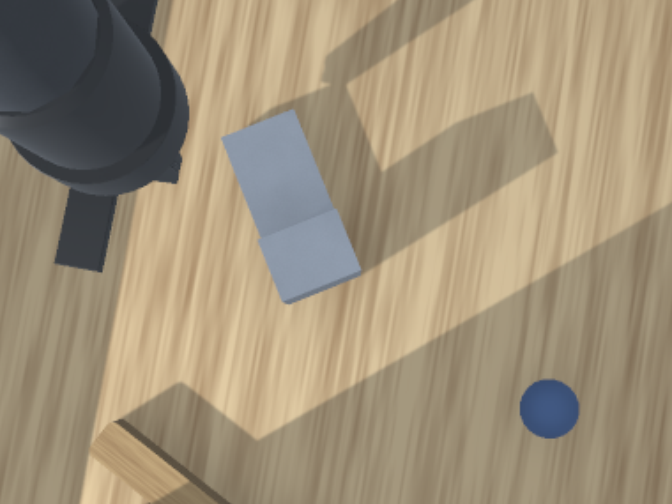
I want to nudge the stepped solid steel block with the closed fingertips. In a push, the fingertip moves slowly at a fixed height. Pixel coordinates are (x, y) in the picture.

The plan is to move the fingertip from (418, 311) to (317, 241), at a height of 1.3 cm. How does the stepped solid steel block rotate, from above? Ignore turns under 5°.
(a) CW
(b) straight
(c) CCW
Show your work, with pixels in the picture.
In the picture, it goes mostly left.
The center of mass is at (300, 230).
The push's line passes through the center of mass.
Pushing left, through the center of mass, slides it with almost no turn.
Answer: b
